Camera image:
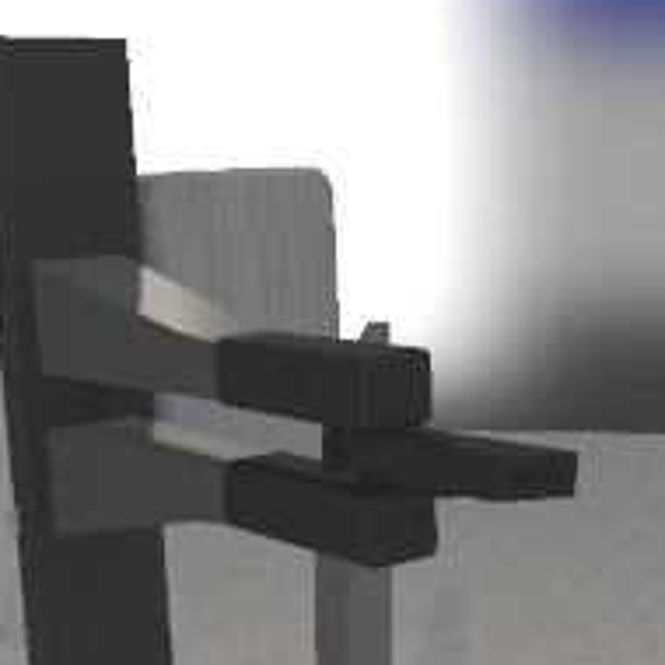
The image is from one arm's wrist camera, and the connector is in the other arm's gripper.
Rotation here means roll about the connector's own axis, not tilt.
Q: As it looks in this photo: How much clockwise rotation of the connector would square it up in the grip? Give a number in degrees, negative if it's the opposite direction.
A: -7
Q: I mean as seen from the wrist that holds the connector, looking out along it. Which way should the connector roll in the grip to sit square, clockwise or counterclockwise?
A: Clockwise
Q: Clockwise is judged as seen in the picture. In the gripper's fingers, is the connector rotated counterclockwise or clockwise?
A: Clockwise
